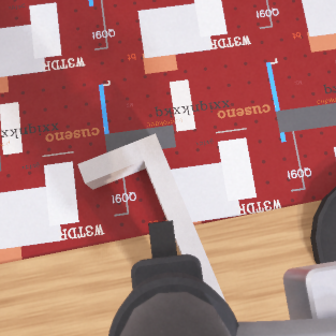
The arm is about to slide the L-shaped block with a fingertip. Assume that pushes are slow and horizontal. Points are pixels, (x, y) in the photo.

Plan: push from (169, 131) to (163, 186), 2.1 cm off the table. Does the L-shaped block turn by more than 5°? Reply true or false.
true
